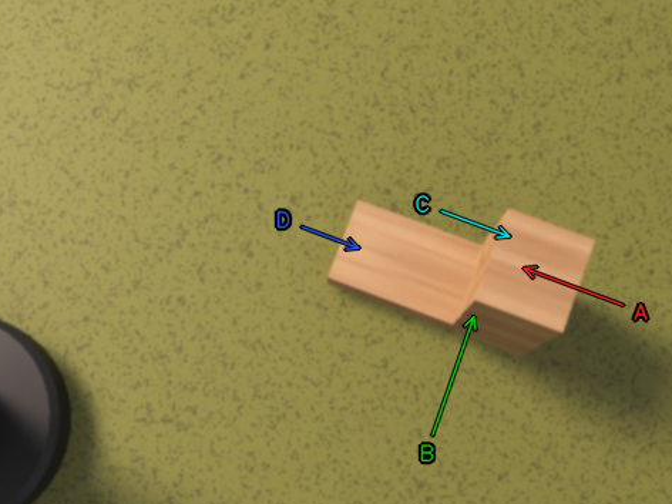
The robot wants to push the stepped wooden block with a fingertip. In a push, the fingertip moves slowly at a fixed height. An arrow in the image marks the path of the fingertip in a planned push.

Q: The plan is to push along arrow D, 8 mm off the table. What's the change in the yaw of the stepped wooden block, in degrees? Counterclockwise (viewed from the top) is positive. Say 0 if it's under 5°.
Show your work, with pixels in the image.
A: The push goes from (301, 226) to (358, 248).
In the image, it goes mostly right.
The center of mass is at (485, 282). Projected to the push's height, it's at (477, 291).
The push's line passes through the center of mass.
Pushing right, through the center of mass, slides it with almost no turn.
Answer: 0
